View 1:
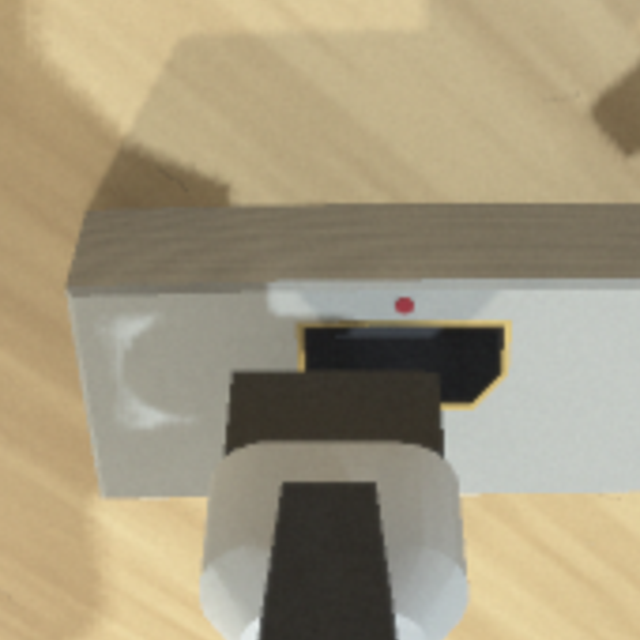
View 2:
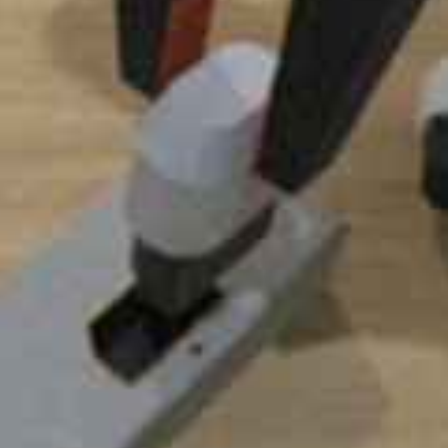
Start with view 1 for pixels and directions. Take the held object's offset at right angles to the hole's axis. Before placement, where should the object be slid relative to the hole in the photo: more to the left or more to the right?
It should be slid more to the right.

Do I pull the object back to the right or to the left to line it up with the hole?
right
